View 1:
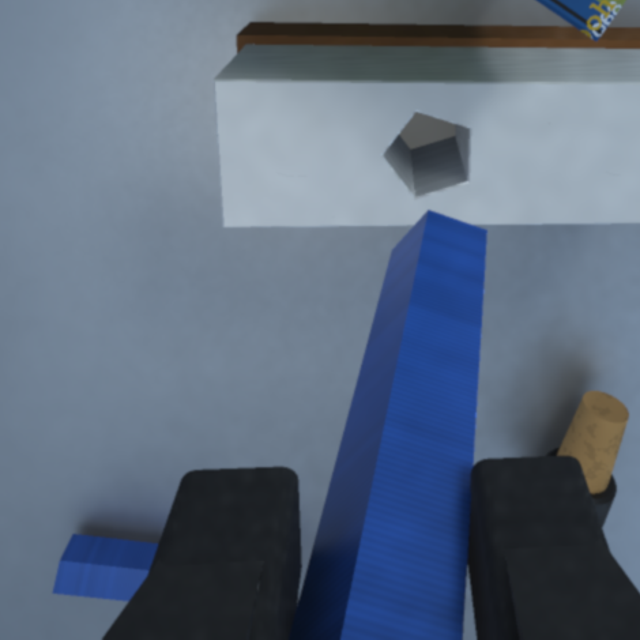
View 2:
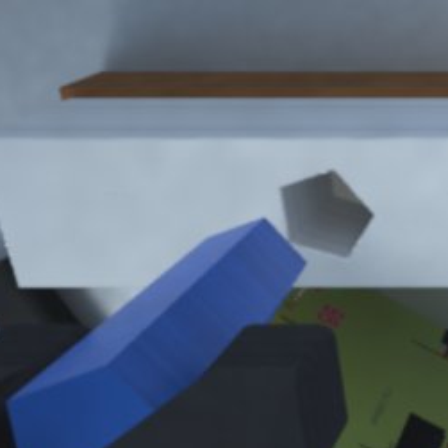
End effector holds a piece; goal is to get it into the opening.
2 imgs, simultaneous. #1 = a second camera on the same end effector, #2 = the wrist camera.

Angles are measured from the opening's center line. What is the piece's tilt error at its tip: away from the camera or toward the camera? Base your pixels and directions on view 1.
The tip is off by 6° toward the camera.

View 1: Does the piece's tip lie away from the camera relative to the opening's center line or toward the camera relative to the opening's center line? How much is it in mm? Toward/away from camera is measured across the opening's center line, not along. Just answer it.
3.4 mm away

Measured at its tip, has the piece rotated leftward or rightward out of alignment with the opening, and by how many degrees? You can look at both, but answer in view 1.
Rightward, 10°

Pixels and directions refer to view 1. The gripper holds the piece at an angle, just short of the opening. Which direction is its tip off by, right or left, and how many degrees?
Right, 10 degrees

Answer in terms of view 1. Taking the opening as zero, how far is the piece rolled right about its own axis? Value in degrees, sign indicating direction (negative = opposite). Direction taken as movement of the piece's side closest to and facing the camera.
0
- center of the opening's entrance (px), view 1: (430, 155)
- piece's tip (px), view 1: (443, 253)
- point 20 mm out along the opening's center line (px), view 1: (437, 198)
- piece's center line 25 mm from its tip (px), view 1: (424, 380)
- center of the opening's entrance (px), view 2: (324, 215)
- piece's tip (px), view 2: (254, 265)
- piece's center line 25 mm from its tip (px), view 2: (209, 315)
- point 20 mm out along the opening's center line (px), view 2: (287, 256)
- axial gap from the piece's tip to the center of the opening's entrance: 31.9 mm
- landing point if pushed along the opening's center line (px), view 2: (321, 197)
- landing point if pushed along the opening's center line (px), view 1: (431, 173)
